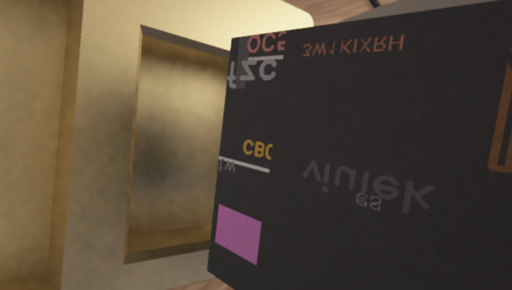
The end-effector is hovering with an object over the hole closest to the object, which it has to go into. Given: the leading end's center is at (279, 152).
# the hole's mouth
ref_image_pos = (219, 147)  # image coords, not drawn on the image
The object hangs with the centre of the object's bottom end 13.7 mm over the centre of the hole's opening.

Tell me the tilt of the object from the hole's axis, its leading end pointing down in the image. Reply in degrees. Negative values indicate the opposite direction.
-6
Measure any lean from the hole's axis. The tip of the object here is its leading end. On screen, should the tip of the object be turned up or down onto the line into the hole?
down
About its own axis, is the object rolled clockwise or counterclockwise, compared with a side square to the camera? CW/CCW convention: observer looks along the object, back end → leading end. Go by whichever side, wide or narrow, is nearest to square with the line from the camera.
counterclockwise
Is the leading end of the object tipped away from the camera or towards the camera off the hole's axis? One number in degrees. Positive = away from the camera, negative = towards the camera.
-7
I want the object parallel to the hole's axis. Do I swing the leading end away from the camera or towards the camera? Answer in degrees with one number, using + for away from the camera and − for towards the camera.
7
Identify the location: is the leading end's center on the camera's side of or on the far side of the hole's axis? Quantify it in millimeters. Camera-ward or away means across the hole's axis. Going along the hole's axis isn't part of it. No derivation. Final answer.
far side, 10.9 mm
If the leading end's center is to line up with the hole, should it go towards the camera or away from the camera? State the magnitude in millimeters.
towards, 10.9 mm
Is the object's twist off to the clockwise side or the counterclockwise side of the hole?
counterclockwise
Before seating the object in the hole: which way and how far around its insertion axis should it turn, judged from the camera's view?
clockwise 4°
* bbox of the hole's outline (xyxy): [130, 33, 282, 256]
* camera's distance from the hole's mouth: 9.5 cm
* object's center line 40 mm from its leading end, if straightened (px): (481, 171)
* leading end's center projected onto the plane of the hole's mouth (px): (243, 149)
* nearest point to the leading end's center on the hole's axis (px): (255, 150)
